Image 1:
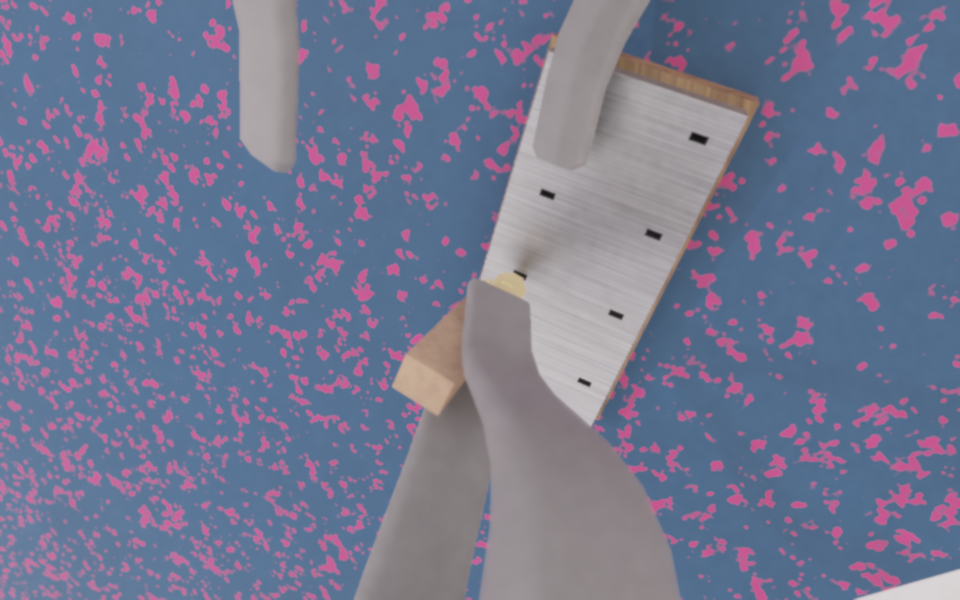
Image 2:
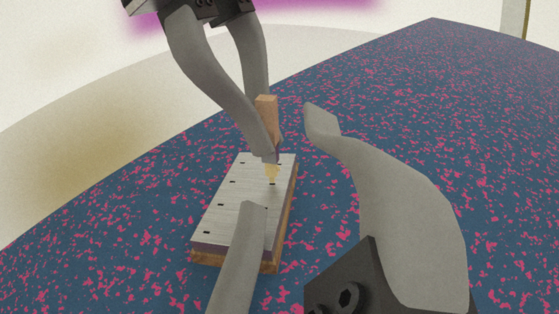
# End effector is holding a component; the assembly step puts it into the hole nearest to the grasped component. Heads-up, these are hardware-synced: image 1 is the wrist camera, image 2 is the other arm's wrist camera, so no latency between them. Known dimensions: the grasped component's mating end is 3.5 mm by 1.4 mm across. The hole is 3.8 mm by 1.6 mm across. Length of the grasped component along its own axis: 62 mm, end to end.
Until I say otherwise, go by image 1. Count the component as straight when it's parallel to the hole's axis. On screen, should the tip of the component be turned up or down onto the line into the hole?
up
